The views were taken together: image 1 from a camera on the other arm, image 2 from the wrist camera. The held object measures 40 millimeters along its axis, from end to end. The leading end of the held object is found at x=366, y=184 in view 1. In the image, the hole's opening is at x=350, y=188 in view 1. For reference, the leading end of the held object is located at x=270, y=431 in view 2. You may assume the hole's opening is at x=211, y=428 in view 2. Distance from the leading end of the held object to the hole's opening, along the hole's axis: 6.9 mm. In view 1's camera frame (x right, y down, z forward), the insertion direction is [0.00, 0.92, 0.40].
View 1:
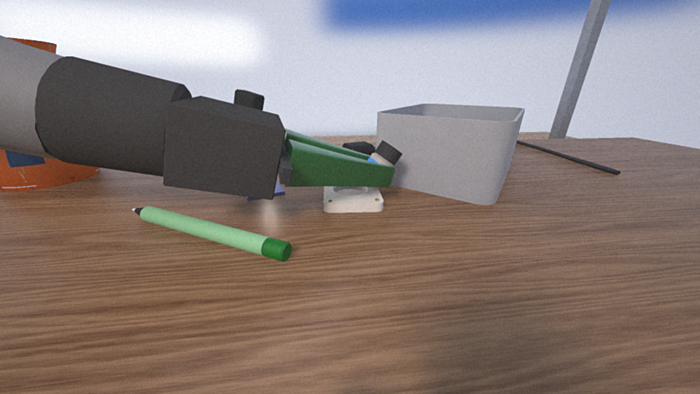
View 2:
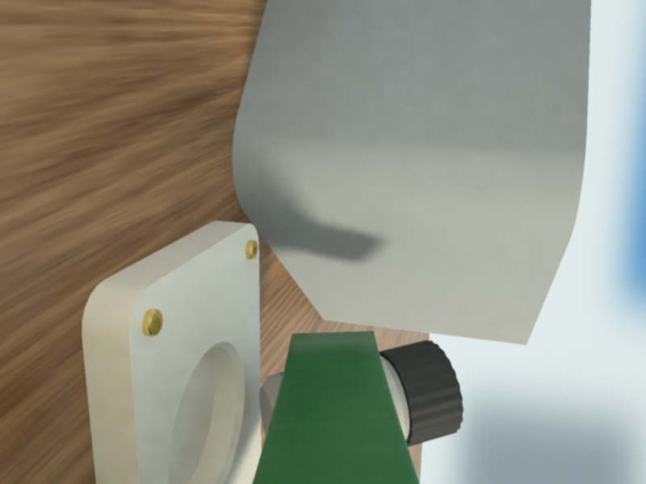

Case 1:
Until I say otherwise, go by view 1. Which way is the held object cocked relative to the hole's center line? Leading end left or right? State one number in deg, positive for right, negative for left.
-33
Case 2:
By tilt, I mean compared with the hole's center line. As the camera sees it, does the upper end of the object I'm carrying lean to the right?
Yes
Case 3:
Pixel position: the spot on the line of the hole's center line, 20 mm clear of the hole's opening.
x=350, y=167
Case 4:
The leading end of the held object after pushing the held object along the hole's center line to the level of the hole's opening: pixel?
x=365, y=191
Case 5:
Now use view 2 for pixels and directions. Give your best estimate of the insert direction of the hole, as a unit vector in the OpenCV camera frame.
[-0.96, -0.09, 0.25]
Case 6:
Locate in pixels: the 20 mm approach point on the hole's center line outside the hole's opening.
x=313, y=447
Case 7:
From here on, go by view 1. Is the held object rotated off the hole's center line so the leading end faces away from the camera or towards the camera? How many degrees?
11° towards
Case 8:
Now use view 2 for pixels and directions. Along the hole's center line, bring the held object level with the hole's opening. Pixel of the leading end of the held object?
x=240, y=425
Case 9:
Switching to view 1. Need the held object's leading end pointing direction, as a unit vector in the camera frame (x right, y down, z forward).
[-0.56, 0.80, 0.21]
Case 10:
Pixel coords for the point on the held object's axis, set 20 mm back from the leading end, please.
x=379, y=165
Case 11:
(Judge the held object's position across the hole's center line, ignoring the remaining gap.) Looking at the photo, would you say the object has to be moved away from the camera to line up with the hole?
Yes
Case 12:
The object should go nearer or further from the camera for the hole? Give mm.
Further, 6.1 mm.
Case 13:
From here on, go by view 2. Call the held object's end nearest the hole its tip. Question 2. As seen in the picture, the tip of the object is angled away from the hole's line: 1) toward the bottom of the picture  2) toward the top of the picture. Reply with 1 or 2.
1
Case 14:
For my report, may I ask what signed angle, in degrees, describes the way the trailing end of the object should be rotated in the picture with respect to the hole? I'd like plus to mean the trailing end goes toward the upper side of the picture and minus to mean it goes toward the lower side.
-24°
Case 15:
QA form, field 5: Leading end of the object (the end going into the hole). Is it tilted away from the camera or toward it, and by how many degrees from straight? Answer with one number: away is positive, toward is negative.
-26°
